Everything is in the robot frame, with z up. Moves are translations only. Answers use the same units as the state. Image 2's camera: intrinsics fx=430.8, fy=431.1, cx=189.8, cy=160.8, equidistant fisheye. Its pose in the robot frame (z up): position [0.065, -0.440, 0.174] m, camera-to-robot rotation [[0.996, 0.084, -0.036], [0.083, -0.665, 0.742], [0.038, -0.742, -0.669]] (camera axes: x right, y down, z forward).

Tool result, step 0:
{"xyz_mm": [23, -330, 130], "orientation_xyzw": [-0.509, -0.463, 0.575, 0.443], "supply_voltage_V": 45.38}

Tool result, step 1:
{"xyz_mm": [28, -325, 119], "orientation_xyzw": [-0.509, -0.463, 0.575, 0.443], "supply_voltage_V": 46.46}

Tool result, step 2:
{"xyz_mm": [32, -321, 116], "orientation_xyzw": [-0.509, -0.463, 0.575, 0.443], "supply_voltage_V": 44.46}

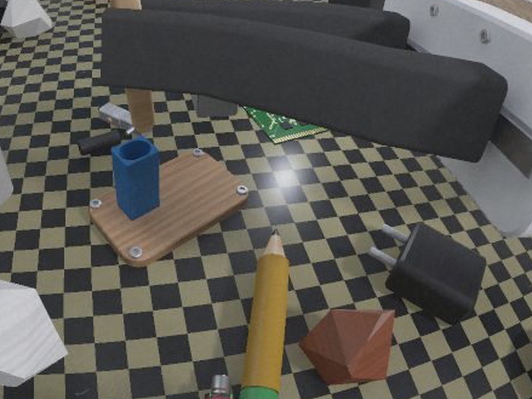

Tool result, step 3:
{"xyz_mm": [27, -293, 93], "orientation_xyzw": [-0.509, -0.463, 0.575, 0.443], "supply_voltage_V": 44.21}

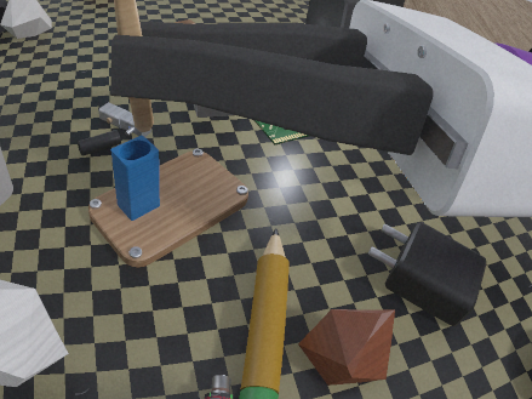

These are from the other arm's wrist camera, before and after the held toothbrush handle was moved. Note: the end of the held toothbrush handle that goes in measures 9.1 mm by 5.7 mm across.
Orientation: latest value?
[-0.509, -0.463, 0.575, 0.443]

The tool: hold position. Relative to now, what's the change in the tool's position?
[0, 0, 0]

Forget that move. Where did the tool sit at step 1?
[28, -325, 119]
